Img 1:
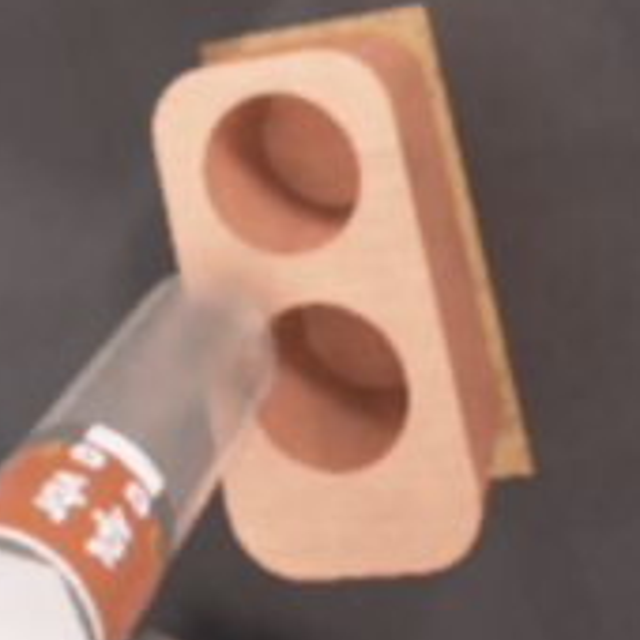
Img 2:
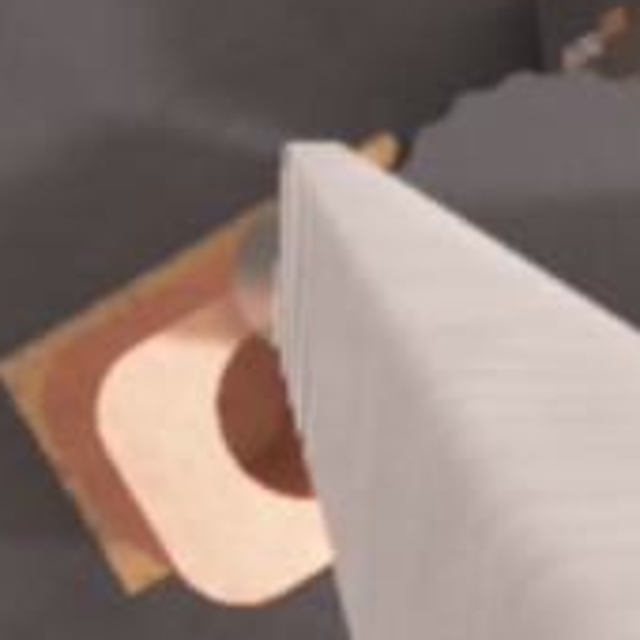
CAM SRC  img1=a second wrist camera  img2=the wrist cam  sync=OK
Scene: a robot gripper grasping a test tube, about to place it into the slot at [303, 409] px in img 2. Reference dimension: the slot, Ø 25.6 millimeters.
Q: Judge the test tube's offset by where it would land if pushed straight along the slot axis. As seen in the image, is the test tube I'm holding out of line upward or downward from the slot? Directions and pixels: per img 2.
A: upward
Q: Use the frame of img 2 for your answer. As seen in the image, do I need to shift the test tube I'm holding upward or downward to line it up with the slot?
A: downward
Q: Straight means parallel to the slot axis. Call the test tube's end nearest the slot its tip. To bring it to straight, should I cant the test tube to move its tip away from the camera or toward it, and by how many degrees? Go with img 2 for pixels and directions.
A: Tip toward the camera, 9°
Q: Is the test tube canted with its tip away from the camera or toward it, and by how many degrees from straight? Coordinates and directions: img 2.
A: Tip away from the camera, 9°
